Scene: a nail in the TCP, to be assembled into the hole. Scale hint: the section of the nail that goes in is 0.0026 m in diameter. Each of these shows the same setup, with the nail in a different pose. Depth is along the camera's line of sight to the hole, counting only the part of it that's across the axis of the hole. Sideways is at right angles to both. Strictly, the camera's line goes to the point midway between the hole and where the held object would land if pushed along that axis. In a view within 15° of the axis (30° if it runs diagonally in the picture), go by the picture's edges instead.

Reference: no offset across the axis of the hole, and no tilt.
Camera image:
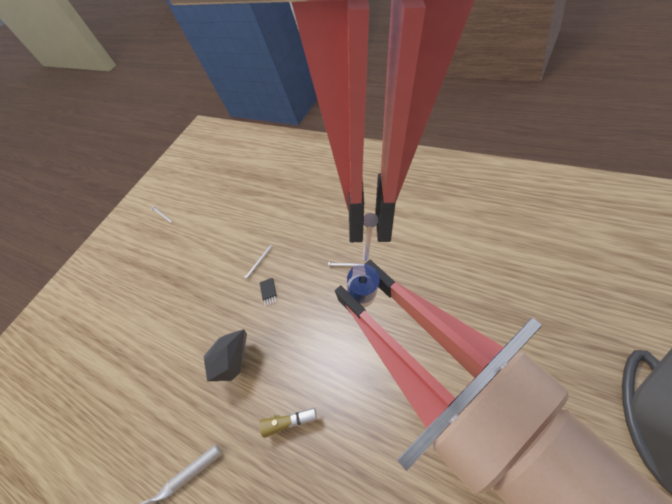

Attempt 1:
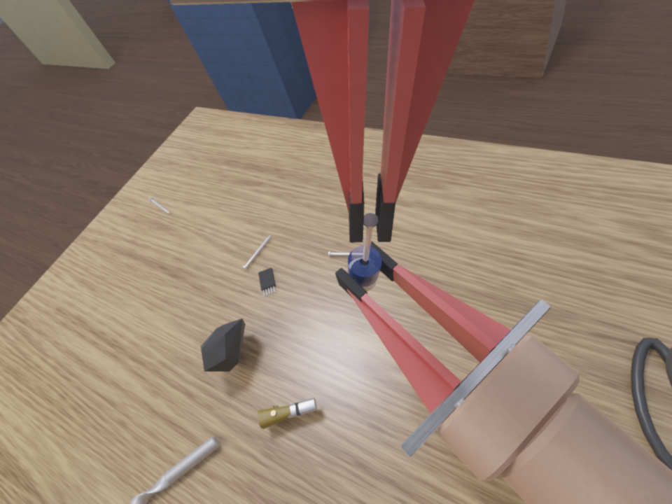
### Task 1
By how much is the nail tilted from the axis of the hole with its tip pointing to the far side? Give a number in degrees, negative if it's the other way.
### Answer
0
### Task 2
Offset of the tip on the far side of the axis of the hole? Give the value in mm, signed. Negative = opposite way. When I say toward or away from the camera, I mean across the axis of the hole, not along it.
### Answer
-6.5

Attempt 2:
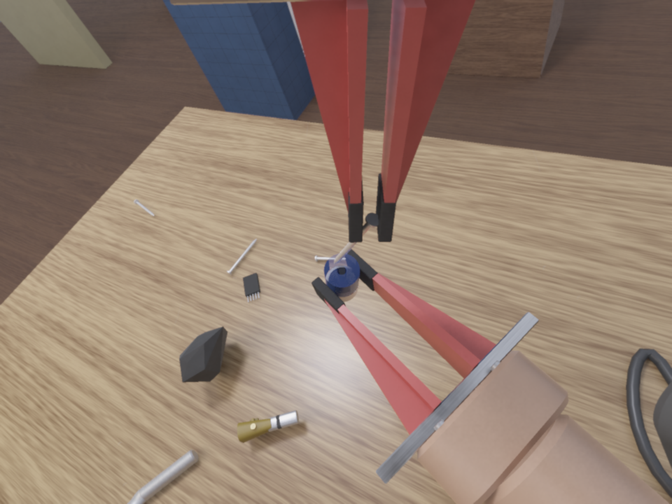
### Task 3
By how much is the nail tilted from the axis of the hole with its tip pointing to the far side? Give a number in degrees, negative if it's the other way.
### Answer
-2
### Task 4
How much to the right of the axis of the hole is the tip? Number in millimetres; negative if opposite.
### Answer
-3.4
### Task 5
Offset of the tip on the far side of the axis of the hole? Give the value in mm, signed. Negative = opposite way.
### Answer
0.2

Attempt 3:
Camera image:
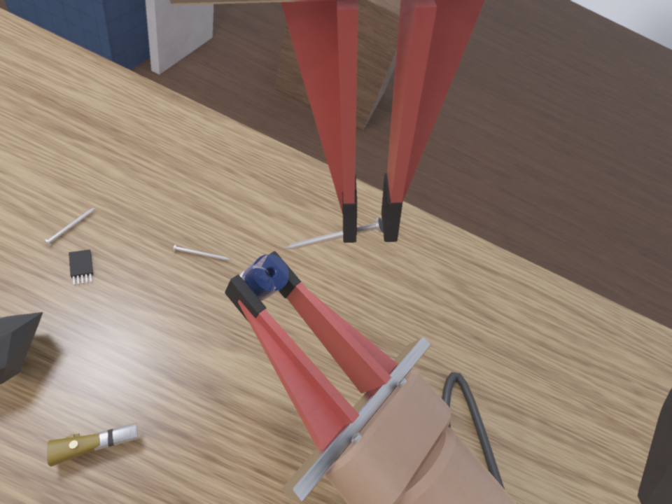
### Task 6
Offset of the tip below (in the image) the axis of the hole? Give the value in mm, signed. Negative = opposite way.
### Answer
-5.8

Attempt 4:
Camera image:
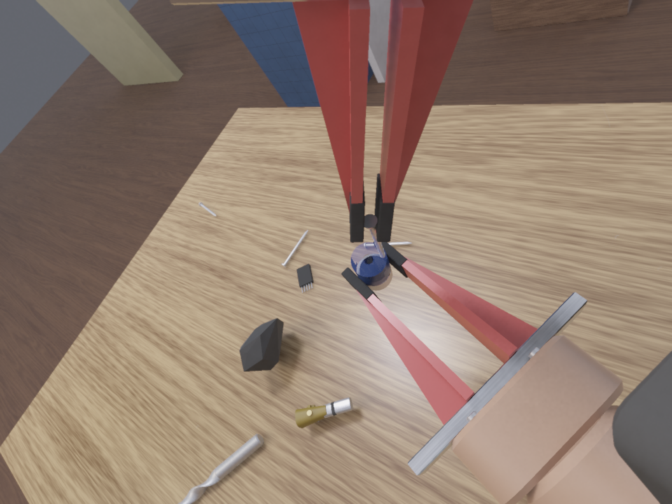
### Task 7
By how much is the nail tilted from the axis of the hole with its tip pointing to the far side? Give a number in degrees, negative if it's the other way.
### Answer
0
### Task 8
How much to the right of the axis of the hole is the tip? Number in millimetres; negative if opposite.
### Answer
6.8
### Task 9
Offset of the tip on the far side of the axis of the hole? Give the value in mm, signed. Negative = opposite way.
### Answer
-2.6

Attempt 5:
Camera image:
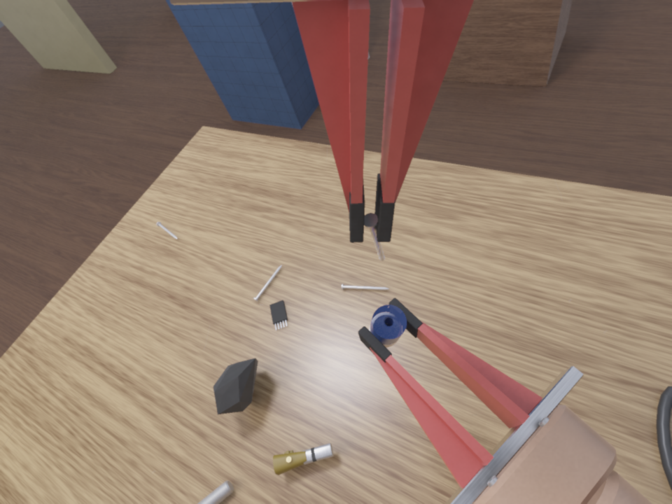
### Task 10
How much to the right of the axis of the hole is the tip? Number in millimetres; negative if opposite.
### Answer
-12.0
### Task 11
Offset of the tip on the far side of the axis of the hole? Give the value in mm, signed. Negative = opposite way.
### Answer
20.7
